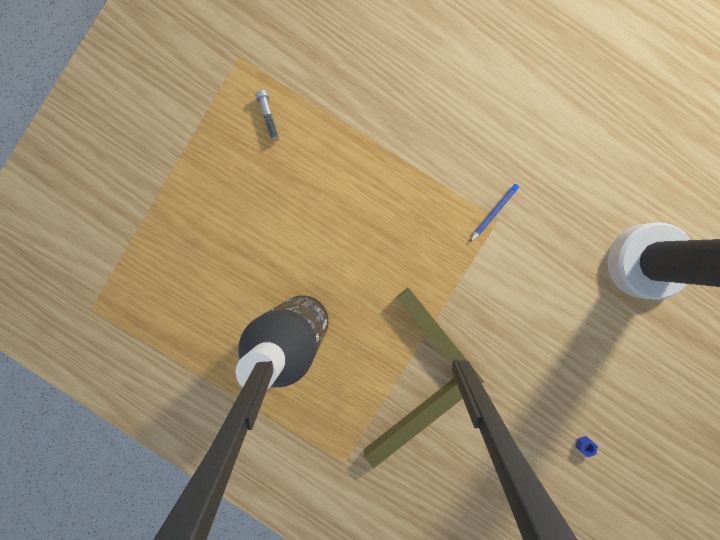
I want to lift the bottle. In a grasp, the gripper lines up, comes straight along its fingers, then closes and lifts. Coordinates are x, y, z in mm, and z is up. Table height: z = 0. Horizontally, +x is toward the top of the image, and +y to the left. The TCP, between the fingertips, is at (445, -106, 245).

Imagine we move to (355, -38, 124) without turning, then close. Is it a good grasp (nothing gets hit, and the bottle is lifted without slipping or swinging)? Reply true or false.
false
